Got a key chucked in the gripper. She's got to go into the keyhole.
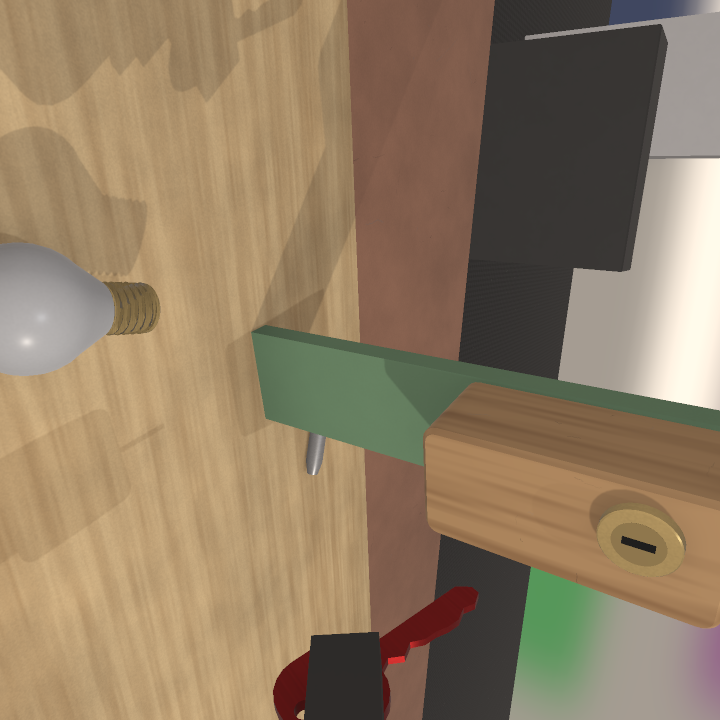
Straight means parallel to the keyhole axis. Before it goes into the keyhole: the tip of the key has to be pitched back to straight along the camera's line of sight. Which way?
Away from the lens
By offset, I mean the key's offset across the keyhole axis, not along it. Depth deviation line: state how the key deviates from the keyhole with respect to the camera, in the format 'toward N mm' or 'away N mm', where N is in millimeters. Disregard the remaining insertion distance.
away 7 mm
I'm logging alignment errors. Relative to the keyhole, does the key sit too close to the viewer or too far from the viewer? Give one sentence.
It sits too far from the viewer.
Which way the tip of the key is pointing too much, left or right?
It points too much to the right.
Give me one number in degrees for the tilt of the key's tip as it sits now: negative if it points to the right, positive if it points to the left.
-20.5°
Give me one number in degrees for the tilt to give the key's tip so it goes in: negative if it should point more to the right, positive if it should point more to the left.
+20.5°
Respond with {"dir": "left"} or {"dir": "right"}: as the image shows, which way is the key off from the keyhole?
{"dir": "left"}
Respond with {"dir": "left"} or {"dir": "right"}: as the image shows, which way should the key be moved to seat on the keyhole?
{"dir": "right"}
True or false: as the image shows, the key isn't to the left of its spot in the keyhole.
False
